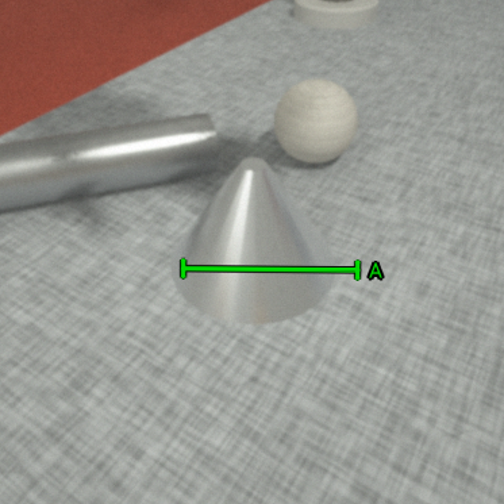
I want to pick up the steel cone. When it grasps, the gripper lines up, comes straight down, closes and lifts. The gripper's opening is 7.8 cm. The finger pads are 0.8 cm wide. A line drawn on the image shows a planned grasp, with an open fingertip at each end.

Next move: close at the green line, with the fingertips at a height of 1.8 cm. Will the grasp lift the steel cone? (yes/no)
no
